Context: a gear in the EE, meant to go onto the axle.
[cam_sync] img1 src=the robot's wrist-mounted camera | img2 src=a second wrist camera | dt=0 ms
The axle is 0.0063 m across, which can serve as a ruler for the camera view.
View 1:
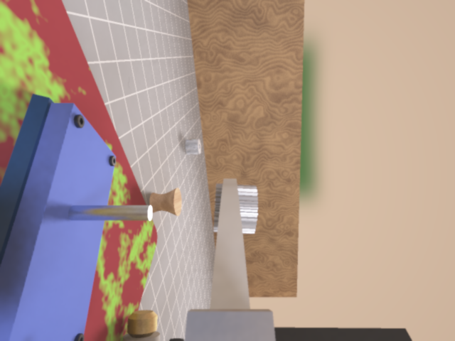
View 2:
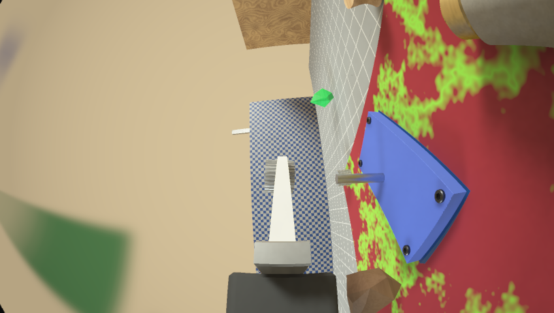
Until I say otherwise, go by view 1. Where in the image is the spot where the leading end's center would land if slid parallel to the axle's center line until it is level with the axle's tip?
(150, 207)
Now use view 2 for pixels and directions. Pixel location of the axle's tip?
(336, 179)
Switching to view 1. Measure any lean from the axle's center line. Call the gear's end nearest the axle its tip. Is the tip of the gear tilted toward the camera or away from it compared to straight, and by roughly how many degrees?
Toward the camera, 3.2°
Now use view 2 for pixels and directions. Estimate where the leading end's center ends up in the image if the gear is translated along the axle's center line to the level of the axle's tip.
(335, 176)
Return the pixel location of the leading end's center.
(292, 177)
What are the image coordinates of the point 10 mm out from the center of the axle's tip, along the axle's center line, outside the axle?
(320, 179)
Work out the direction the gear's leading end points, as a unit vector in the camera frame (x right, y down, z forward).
[1.00, 0.04, 0.06]
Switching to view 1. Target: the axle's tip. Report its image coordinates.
(150, 213)
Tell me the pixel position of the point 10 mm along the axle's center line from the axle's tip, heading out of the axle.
(174, 213)
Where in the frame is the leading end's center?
(214, 207)
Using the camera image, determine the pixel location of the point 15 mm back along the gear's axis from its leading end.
(250, 209)
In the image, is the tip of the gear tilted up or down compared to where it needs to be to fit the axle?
up
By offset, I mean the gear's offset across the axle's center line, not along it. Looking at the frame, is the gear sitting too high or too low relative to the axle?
Too high
